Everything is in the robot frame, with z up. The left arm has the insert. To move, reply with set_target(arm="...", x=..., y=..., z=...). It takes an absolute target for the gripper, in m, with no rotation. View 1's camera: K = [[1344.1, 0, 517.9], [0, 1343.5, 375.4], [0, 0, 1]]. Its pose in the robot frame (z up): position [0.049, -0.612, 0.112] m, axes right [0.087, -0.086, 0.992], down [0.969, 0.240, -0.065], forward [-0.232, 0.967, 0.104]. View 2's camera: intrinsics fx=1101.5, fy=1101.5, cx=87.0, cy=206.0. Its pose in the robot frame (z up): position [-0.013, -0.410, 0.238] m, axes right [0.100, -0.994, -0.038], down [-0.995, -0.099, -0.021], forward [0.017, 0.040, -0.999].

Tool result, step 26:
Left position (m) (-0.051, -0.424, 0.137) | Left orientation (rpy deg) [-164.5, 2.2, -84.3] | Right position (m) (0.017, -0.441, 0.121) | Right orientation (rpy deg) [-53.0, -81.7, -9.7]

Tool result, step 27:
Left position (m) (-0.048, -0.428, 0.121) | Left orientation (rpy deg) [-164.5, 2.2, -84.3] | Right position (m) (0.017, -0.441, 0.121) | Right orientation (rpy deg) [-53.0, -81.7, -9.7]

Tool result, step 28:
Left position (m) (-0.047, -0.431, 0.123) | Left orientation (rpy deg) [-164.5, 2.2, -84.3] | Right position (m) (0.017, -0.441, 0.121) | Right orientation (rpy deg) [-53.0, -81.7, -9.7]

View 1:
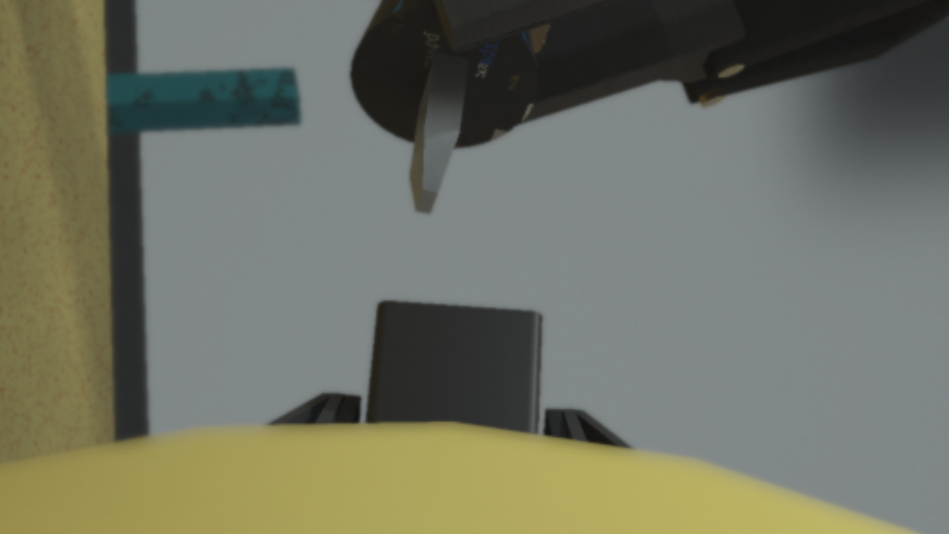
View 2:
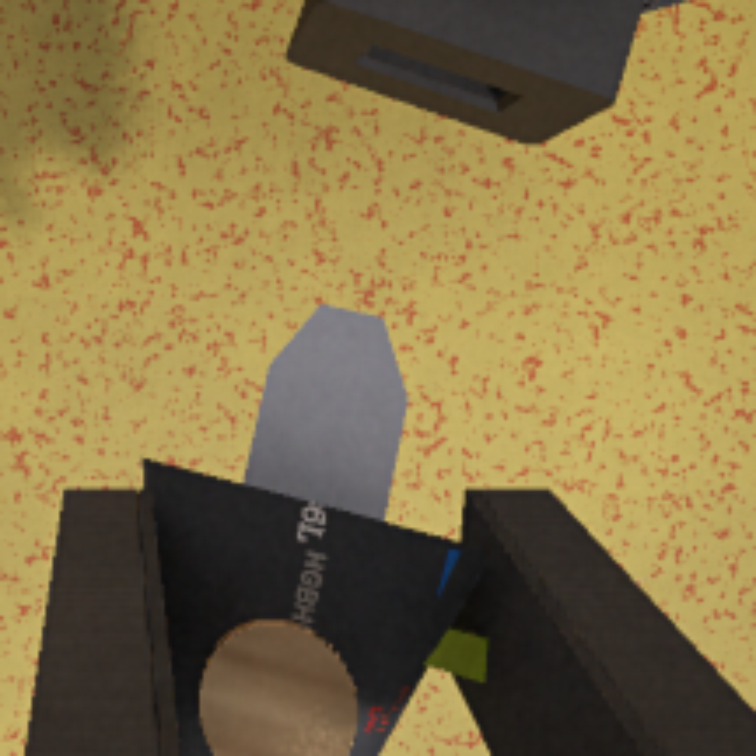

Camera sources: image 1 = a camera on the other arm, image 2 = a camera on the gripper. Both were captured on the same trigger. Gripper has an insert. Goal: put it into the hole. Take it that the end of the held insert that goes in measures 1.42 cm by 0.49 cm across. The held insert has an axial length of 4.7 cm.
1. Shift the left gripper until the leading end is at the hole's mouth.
set_target(arm="left", x=-0.022, y=-0.437, z=0.125)

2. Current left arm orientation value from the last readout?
[-164.5, 2.2, -84.3]
